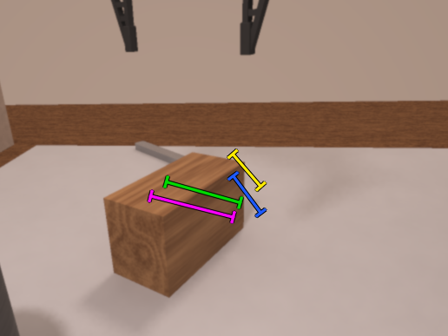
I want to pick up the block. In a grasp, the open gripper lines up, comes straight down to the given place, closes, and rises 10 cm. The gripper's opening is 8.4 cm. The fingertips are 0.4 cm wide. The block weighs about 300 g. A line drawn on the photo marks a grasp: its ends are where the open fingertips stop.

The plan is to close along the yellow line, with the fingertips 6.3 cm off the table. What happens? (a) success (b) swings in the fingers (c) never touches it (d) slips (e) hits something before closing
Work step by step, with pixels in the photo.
Open fingertips: (232, 154) and (260, 186)
Way in: clear.
The fingers overlap it by 0.6 cm from their tips.
They meet a corner or a slope.
That's too steep for friction to hold.
Answer: d
